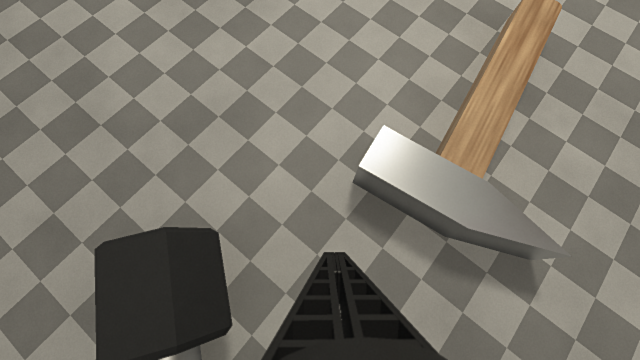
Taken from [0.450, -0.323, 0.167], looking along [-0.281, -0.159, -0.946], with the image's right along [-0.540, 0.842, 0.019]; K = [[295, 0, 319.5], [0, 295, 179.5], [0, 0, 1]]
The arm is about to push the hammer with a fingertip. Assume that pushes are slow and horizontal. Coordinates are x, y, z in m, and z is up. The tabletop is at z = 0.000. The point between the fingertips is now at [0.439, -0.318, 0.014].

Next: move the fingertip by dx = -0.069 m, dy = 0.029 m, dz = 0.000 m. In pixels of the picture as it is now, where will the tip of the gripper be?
[445, 185]

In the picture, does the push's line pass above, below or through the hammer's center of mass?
Through it

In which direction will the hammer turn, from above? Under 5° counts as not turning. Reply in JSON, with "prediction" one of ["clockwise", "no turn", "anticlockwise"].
{"prediction": "no turn"}
